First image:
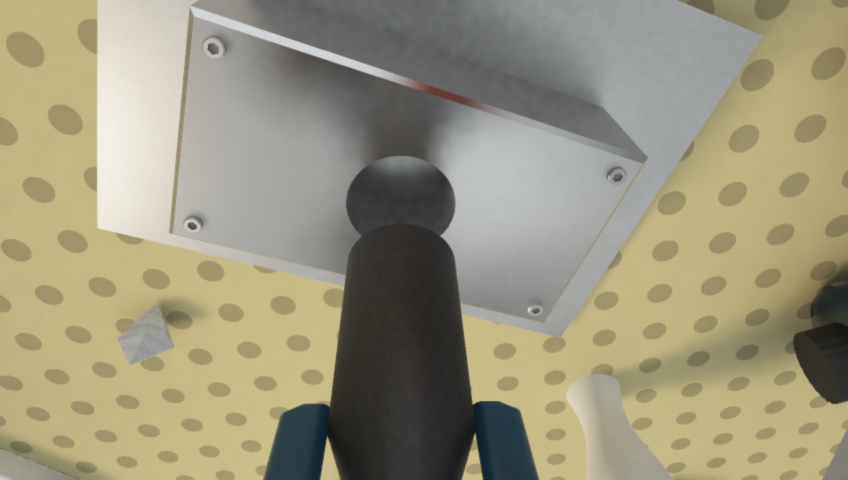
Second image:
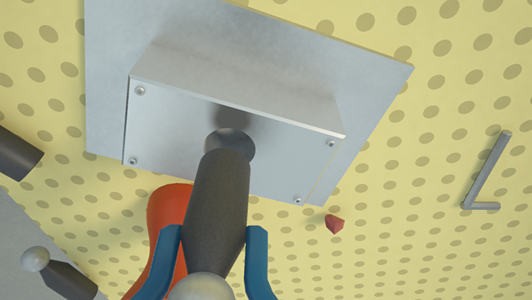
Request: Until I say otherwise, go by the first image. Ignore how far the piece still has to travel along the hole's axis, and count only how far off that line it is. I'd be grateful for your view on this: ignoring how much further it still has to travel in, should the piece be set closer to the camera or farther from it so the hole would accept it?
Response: closer
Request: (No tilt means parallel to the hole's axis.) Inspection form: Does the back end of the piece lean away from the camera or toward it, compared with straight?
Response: The back end leans 4° away from the camera.
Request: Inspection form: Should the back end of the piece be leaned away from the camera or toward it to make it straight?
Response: The back end should be leaned 4° toward the camera.
